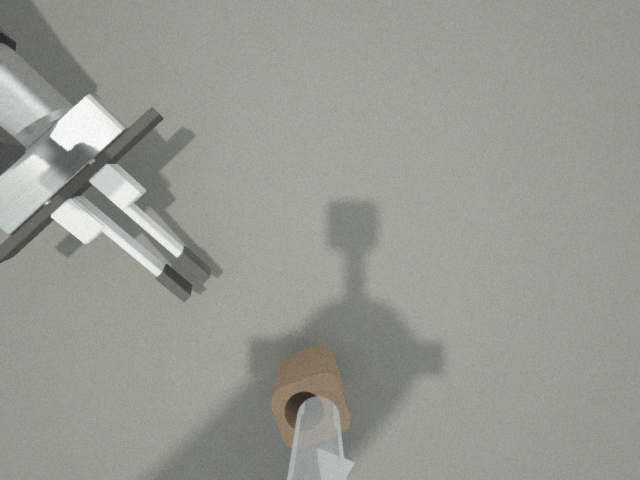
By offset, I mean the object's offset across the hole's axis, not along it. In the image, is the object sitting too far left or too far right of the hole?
Right
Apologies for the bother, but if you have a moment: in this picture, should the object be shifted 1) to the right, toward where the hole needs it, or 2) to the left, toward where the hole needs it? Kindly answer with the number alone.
2
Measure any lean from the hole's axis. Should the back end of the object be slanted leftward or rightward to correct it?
It should be slanted rightward.
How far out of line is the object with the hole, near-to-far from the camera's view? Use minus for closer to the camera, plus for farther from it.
-7 mm
